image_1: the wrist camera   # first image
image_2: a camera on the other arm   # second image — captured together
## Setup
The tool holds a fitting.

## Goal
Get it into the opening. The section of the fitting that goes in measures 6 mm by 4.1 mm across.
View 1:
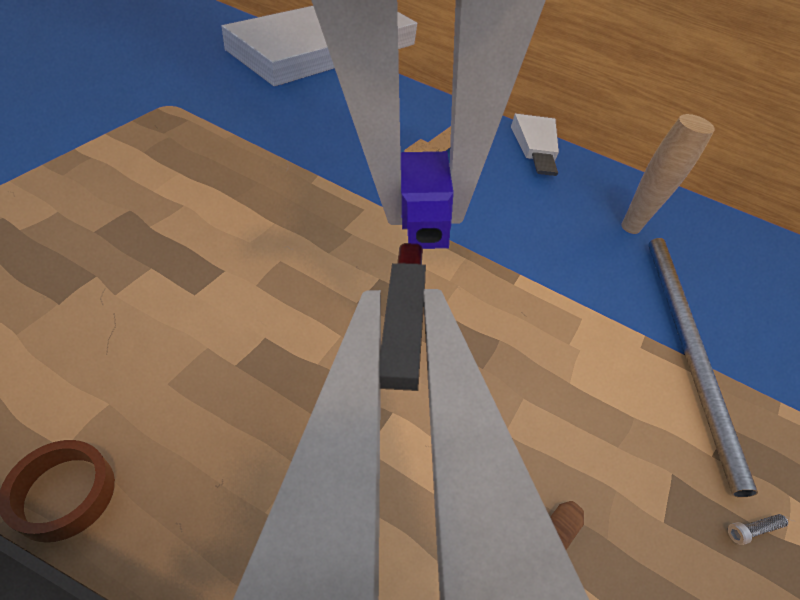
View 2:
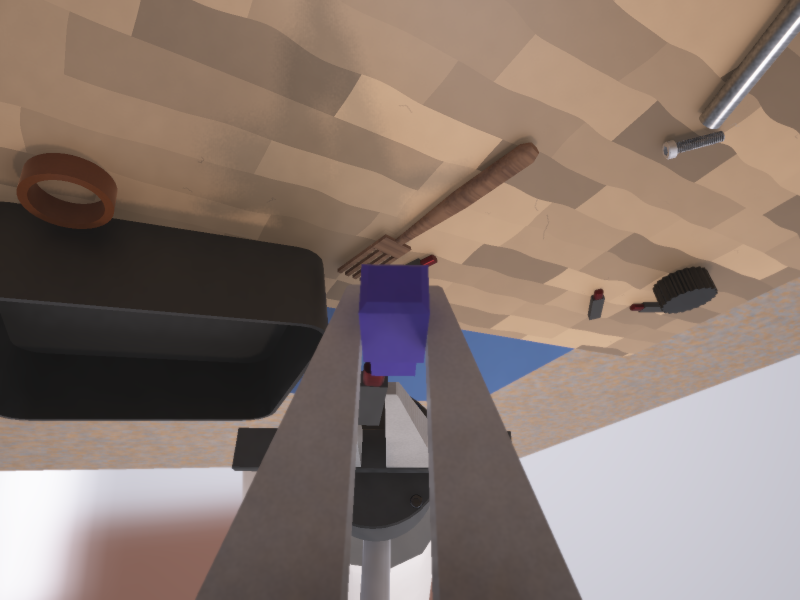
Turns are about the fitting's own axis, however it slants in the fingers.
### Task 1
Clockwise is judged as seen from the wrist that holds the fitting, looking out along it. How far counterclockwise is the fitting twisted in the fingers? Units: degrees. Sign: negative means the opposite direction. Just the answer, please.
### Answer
0
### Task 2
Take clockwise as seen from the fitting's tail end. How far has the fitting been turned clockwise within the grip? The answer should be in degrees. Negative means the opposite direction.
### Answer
0
